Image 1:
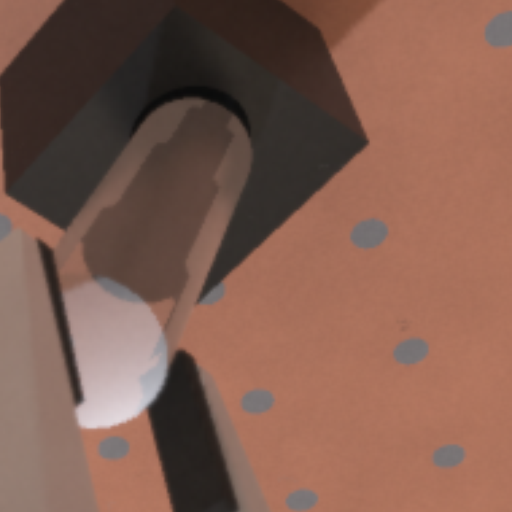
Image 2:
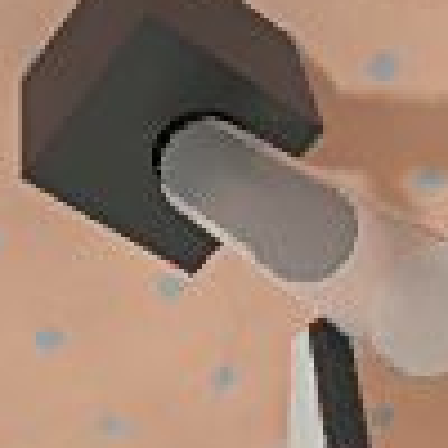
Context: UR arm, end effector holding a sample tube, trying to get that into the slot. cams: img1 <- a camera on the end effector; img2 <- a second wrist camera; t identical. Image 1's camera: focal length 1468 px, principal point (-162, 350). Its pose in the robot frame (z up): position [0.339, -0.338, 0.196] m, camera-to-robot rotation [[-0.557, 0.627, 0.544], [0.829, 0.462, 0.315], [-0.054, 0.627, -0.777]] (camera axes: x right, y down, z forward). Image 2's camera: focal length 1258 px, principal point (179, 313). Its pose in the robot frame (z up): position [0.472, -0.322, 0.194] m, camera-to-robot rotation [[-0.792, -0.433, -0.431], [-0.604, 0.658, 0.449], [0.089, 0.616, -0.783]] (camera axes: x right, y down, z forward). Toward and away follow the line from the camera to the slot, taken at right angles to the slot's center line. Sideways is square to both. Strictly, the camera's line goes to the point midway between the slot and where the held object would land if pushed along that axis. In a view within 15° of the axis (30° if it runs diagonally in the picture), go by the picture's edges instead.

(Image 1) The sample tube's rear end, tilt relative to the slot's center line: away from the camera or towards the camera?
Towards

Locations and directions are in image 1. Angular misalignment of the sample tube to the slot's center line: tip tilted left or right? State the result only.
Right
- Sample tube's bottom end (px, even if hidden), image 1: (192, 154)
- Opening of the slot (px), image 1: (189, 138)
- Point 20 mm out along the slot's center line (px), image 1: (212, 227)
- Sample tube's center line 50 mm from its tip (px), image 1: (116, 292)
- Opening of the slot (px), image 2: (202, 154)
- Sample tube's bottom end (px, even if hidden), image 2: (204, 167)
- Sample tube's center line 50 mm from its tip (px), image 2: (364, 266)
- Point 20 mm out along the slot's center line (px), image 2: (217, 230)
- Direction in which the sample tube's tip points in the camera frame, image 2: [-0.34, -0.33, 0.88]
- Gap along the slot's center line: 3.7 mm
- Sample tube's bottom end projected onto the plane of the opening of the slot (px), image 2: (202, 154)
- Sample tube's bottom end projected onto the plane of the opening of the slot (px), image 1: (188, 138)
